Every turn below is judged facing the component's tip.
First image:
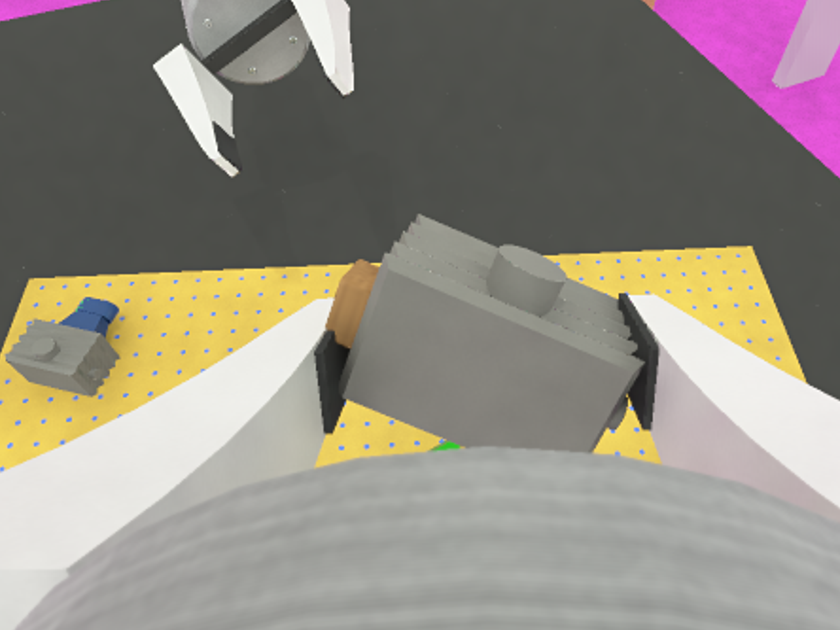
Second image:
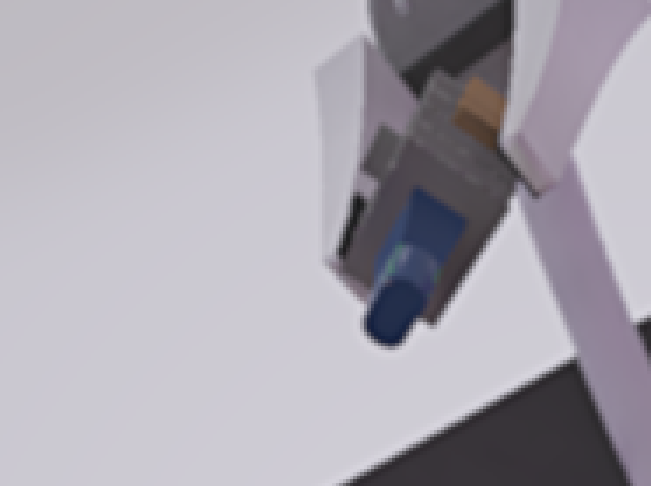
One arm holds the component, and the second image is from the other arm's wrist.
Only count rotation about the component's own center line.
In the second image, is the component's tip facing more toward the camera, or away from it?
toward
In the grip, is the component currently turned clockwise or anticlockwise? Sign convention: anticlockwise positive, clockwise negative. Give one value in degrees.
+23
